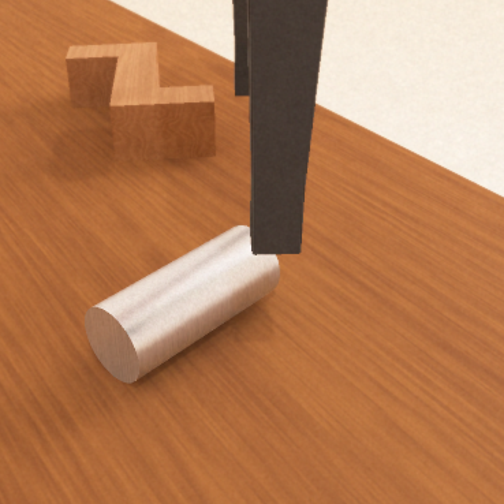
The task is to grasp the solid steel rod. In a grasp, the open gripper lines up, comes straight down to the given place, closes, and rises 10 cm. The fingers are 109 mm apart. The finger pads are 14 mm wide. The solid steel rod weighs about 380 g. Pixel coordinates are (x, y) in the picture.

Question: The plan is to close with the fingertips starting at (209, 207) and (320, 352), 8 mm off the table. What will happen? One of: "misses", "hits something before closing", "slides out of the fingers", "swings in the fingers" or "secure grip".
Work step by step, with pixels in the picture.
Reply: Way in: clear.
The fingers overlap it by 22 mm from their tips.
They meet a corner or a slope.
That's too steep for friction to hold.
Answer: slides out of the fingers
